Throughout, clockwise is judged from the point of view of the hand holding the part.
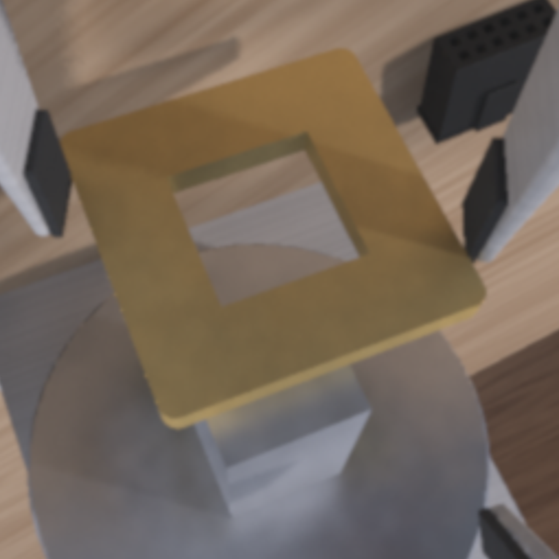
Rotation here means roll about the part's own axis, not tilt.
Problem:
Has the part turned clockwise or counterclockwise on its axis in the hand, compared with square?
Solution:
counterclockwise

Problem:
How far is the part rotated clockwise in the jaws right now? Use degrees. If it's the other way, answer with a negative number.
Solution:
-26
